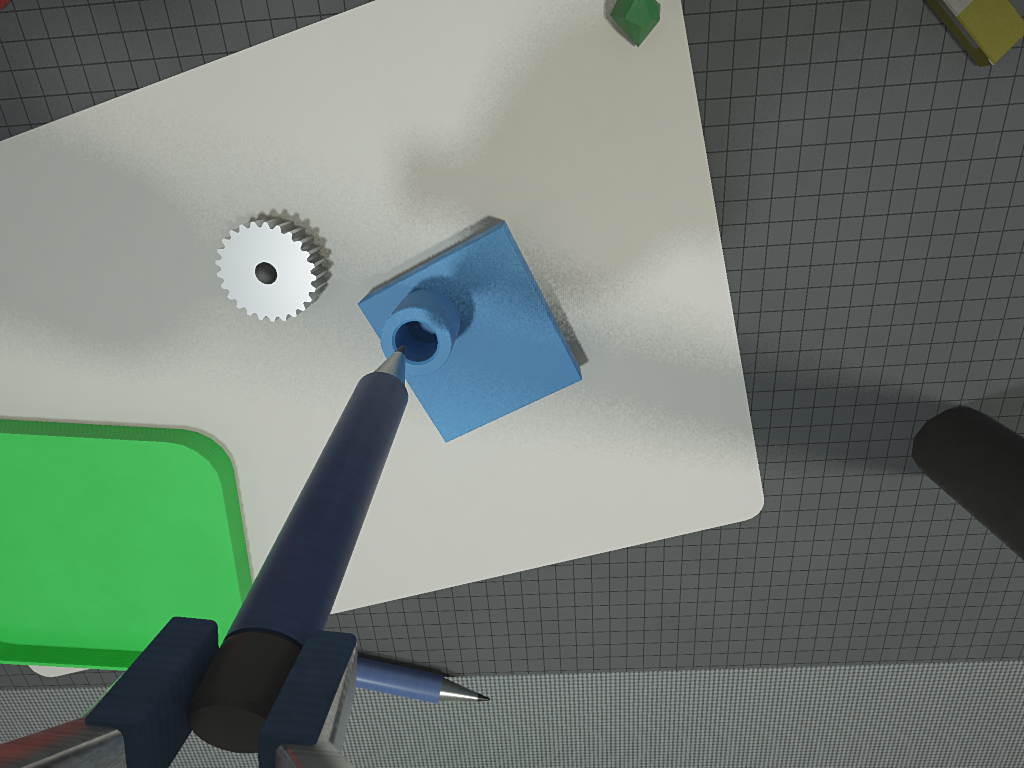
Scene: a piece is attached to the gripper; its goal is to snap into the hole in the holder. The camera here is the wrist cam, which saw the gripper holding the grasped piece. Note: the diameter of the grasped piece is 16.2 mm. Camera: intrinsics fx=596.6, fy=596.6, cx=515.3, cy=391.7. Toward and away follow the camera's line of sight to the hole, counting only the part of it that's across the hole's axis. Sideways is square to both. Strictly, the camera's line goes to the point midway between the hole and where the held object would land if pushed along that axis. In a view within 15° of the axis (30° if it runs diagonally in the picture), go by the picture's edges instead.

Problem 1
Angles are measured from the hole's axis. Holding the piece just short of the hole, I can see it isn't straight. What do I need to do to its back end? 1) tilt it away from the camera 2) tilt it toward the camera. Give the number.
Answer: 2
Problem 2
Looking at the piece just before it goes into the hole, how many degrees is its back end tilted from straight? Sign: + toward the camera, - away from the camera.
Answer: -8.0°
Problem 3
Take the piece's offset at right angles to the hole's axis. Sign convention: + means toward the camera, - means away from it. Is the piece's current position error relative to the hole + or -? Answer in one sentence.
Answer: The error is +.
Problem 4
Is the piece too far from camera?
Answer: No
